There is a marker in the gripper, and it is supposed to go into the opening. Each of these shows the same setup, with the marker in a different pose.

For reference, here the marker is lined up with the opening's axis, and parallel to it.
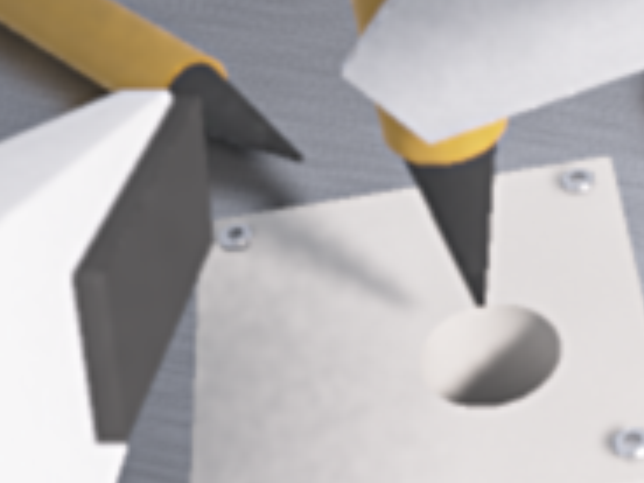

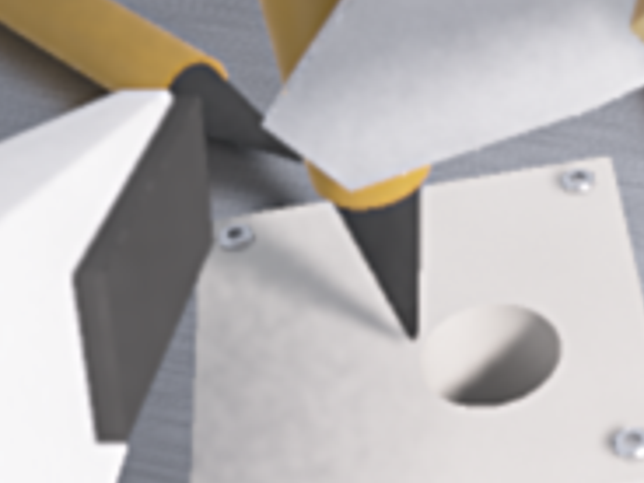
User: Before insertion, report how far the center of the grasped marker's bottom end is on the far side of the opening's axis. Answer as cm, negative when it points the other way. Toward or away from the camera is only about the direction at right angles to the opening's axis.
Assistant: 0.4
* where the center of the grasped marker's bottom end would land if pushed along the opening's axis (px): (415, 347)
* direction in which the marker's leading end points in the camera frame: [0.06, 0.72, 0.70]
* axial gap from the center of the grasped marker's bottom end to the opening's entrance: 0.2 cm

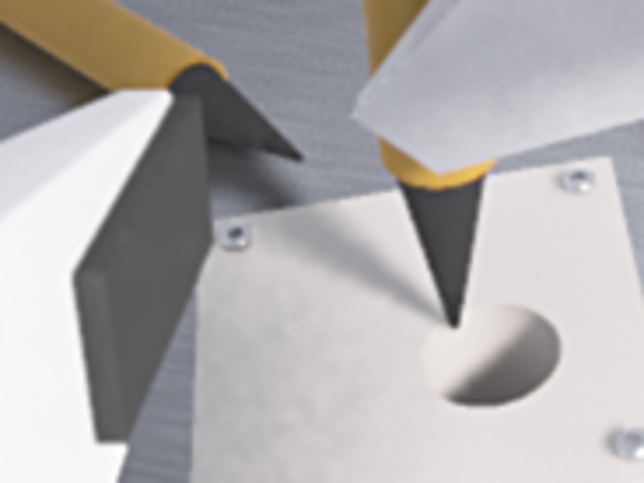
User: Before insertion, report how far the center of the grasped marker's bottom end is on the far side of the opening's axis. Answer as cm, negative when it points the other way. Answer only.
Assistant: 0.6
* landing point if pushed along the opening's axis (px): (455, 328)
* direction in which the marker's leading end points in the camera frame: [-0.02, 0.75, 0.66]
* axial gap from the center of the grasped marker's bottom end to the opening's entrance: 0.0 cm

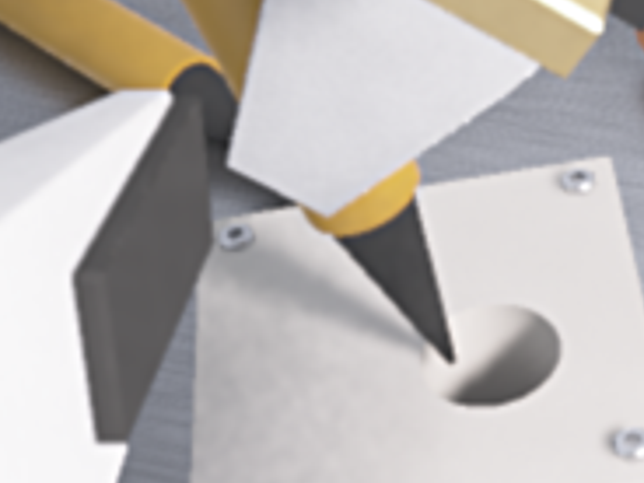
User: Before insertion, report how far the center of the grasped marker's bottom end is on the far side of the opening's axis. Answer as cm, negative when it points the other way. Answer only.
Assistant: 0.0
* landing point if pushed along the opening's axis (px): (452, 363)
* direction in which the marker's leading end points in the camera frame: [0.27, 0.71, 0.65]
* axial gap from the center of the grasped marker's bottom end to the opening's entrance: 0.0 cm

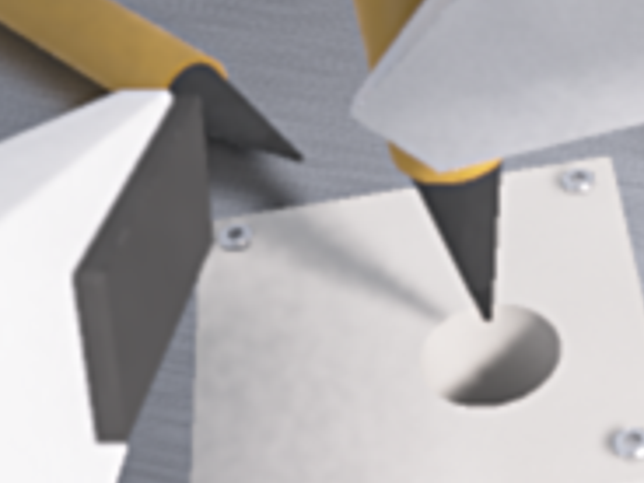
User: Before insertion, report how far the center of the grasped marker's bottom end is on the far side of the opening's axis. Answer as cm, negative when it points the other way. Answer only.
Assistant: 0.1
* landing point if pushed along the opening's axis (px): (494, 350)
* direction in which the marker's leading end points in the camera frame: [0.07, 0.72, 0.69]
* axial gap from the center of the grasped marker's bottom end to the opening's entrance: 0.6 cm

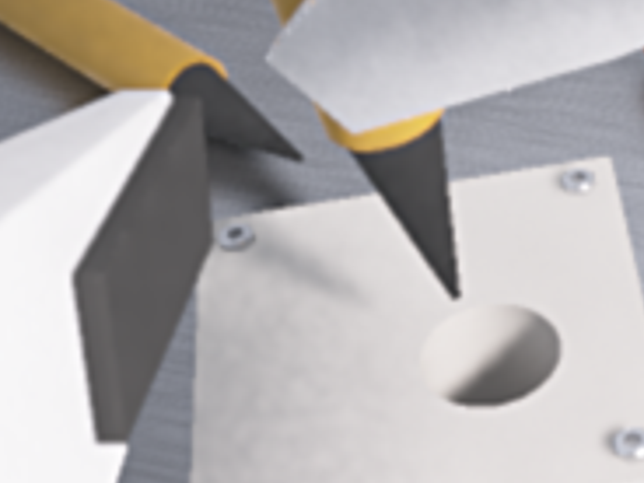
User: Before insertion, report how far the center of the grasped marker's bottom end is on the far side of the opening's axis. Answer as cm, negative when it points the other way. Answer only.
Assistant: -0.1
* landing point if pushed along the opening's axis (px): (470, 364)
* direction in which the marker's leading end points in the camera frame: [0.18, 0.73, 0.66]
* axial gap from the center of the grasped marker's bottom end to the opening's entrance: 1.3 cm

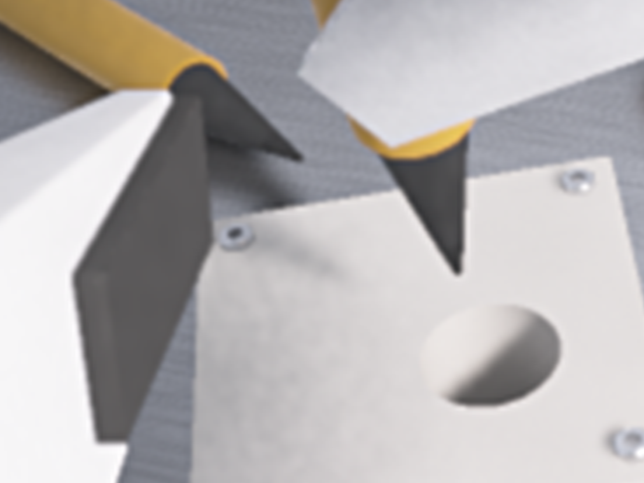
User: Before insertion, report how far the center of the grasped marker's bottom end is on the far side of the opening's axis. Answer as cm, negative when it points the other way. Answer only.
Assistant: 0.1
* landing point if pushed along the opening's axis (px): (475, 354)
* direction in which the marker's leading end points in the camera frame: [0.06, 0.62, 0.78]
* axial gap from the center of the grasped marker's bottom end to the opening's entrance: 1.6 cm

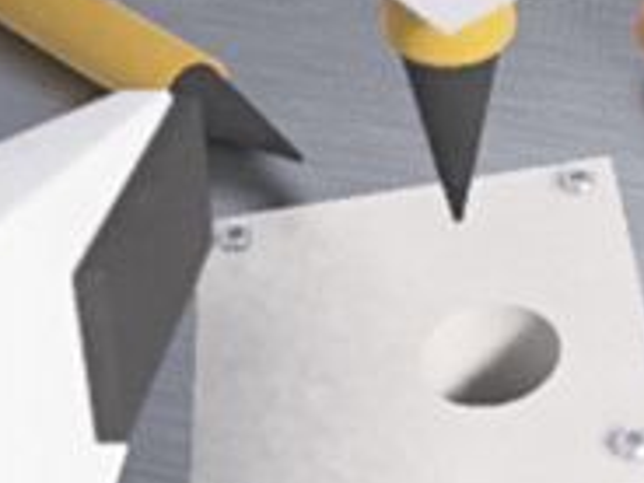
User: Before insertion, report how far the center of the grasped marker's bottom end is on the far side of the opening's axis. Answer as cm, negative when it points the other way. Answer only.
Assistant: 0.3
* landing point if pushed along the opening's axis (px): (482, 340)
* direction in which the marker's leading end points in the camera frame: [-0.06, 0.72, 0.70]
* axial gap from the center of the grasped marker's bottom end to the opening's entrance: 2.2 cm
